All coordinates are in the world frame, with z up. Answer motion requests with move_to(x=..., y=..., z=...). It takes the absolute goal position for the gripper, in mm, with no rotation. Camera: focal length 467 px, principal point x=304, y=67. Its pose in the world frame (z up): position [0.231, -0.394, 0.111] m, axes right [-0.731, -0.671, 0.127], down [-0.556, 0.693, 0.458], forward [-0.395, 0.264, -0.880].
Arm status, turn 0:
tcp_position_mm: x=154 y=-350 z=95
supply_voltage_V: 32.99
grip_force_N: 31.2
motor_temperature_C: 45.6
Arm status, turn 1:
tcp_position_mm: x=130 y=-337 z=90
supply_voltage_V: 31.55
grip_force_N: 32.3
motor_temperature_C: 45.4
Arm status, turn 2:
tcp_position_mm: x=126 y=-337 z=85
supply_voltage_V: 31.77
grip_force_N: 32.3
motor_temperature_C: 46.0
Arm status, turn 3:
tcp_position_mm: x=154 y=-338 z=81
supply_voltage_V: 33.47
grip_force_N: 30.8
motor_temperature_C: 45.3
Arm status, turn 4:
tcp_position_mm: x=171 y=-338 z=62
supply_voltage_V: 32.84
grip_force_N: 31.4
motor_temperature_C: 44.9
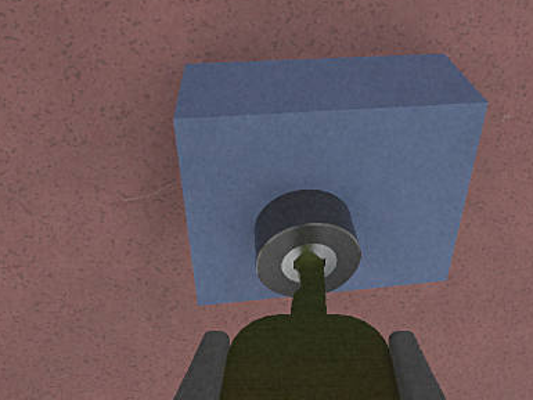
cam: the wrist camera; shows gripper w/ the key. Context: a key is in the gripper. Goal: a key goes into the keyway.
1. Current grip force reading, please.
31.4 N
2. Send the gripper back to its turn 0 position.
move_to(x=154, y=-350, z=95)
